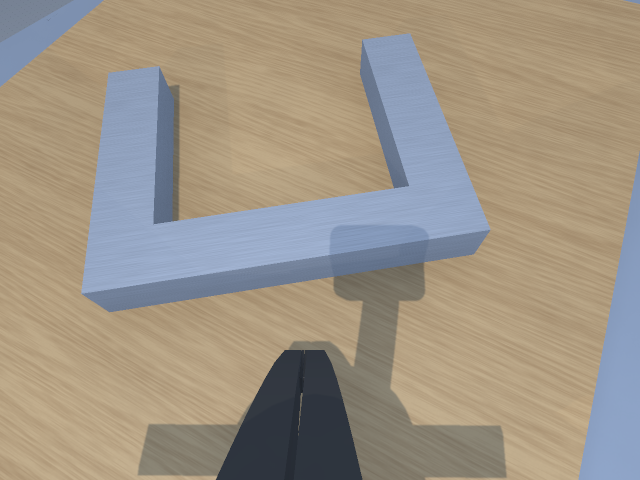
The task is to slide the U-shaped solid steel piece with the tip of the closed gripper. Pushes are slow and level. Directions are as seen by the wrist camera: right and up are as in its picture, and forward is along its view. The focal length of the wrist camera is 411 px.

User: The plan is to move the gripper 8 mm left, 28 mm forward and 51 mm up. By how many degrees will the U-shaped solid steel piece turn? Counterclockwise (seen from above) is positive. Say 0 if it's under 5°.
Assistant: 0
